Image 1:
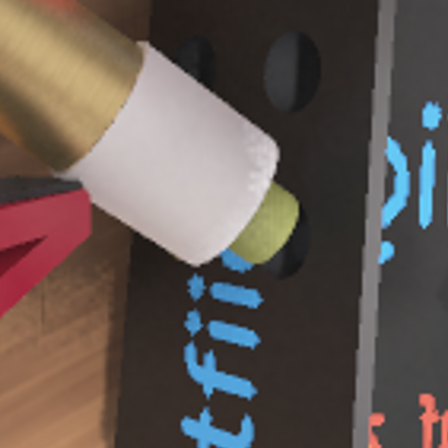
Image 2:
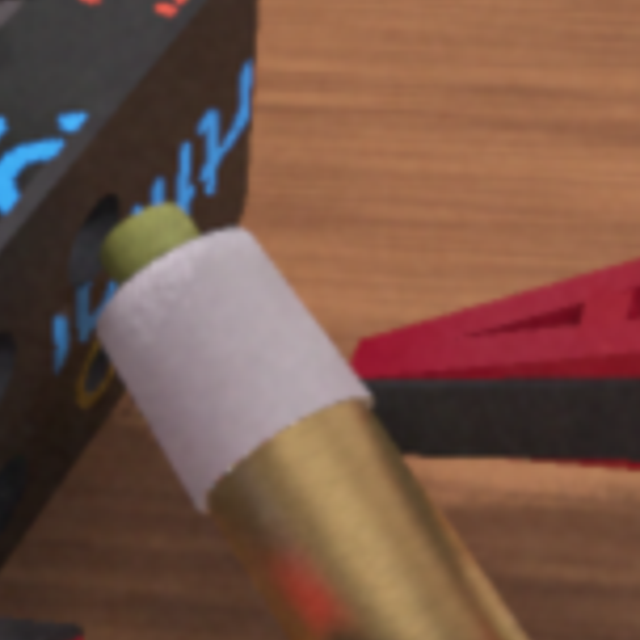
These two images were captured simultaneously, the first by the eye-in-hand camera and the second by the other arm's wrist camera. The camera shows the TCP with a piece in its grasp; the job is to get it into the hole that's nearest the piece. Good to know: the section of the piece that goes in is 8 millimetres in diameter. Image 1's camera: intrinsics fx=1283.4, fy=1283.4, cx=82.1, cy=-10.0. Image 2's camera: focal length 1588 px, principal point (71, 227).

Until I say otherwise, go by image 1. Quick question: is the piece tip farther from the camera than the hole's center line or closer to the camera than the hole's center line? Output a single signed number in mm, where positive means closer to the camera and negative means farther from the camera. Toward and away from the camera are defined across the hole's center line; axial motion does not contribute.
4
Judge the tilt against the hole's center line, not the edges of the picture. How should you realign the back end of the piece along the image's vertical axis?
Tilt it down
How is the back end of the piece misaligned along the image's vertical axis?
Tilted up
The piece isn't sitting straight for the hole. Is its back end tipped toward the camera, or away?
Away
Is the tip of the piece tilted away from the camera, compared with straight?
No
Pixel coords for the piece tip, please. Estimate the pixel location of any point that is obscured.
(273, 230)
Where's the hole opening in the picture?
(280, 235)
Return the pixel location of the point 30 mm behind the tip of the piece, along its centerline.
(29, 60)
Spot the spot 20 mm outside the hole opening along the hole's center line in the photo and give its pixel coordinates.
(122, 227)
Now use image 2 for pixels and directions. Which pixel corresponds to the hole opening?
(95, 241)
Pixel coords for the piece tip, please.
(139, 232)
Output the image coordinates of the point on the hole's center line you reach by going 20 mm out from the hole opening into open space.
(310, 330)
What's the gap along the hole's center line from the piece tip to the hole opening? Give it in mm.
5 mm
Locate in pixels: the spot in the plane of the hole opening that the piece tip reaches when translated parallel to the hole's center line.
(89, 212)
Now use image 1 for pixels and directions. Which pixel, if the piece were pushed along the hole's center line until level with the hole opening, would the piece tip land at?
(309, 233)
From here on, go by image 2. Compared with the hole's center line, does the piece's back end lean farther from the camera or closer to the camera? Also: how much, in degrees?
closer, 6 deg
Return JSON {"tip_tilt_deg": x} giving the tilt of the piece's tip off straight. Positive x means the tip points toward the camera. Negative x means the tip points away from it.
{"tip_tilt_deg": -6}
